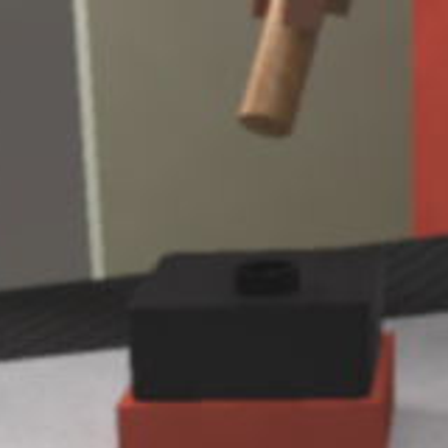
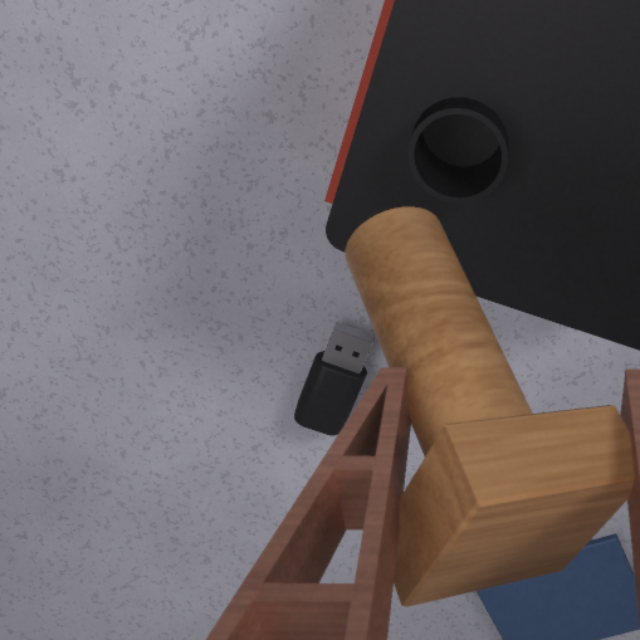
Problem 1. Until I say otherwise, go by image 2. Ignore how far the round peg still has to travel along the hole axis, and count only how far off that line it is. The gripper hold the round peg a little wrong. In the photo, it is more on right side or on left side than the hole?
Left side
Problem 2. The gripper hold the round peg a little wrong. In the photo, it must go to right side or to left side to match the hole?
Right side
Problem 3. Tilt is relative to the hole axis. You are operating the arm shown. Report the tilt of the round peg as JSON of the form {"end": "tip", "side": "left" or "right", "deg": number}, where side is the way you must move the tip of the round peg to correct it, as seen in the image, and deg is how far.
{"end": "tip", "side": "right", "deg": 28}
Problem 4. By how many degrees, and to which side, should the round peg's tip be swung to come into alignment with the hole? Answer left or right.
28 degrees, right
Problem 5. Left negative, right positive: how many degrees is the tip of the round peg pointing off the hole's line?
-28°
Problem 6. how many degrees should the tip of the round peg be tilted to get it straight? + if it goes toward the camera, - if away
-20°
